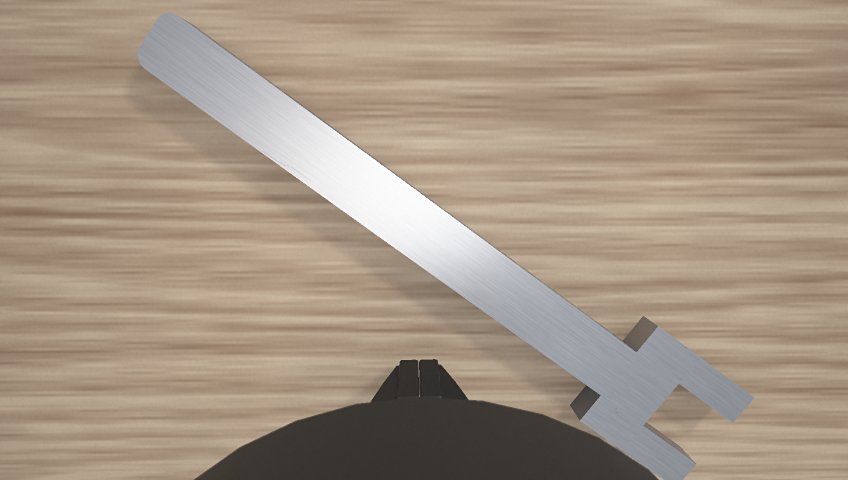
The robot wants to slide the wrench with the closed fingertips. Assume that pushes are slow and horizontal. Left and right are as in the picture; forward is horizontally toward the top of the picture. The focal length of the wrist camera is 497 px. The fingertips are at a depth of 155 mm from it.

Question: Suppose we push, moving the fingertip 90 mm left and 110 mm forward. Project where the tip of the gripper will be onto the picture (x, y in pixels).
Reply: (88, 0)

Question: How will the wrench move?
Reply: It slides along with almost no turn.

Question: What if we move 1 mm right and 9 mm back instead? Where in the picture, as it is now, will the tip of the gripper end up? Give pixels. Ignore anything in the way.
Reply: (422, 406)
